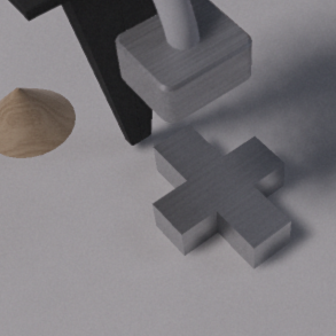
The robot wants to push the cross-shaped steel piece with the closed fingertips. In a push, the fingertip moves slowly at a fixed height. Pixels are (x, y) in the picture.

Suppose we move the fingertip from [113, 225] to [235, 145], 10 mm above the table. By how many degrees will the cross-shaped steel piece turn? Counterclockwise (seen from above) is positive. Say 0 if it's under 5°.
-47
